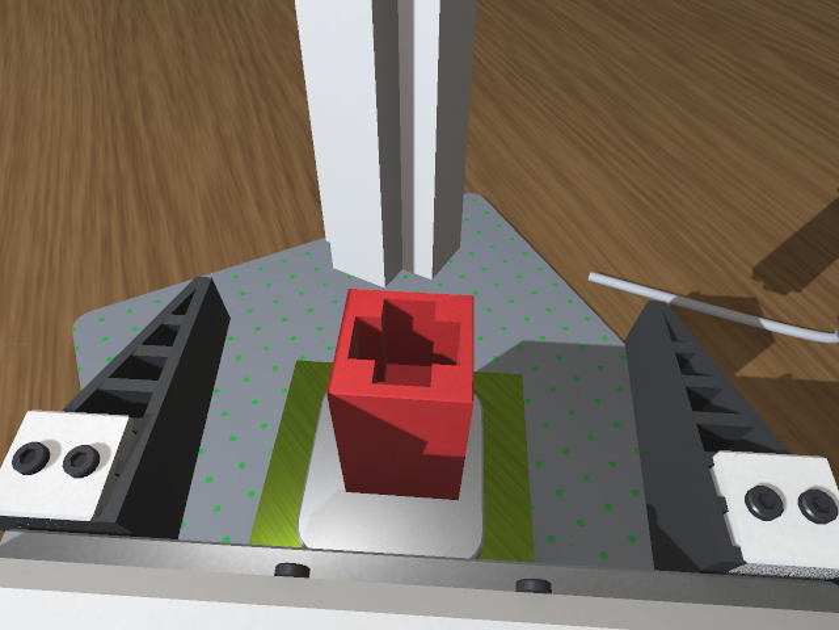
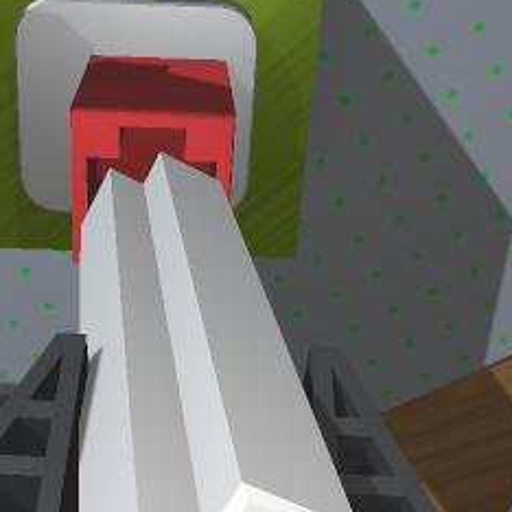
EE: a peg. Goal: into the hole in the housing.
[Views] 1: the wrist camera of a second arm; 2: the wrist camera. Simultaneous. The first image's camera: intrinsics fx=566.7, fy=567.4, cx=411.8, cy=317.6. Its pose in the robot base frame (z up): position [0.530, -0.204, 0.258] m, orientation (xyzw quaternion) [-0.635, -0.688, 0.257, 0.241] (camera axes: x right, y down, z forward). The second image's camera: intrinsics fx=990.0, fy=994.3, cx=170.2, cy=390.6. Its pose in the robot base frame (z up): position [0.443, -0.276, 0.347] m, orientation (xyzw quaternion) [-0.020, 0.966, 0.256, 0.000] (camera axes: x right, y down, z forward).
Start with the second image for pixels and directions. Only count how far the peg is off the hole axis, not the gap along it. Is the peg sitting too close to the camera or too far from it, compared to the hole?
Too close
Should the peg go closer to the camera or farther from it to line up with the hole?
Farther
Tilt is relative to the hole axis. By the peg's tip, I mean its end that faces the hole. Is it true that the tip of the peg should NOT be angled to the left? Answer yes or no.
yes
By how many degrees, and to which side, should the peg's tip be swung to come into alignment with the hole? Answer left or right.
4.9 degrees, right
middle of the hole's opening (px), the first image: [405, 340]
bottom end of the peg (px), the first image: [392, 247]
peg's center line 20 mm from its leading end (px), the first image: [389, 156]
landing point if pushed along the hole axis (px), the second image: [160, 178]
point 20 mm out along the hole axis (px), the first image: [405, 279]
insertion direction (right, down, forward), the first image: [0.00, 0.66, 0.75]
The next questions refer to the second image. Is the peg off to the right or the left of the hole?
It's off to the right.
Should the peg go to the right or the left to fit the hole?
It should go to the left.
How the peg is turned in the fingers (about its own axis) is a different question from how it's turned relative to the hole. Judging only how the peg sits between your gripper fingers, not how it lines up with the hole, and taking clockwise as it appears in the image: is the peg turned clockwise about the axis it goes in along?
Yes
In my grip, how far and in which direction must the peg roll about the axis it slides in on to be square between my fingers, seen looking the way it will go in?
25.8° counterclockwise
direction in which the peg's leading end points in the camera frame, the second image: [-0.08, -0.48, 0.87]
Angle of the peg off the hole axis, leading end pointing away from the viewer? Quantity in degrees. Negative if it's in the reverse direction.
+1.0
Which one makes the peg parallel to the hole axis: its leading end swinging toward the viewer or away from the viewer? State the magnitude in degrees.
1.0 degrees toward
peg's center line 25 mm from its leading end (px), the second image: [168, 282]
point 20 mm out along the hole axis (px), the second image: [148, 226]
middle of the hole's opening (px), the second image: [151, 191]
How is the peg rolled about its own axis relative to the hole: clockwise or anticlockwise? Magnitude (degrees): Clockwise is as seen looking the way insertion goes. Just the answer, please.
25.9 degrees clockwise
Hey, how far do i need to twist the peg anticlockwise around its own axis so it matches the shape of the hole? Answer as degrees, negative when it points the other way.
+25.9
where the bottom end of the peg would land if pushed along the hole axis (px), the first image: [395, 333]
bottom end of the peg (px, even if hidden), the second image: [157, 226]
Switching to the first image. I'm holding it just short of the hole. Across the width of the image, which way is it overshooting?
To the left.
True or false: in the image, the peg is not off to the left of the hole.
False
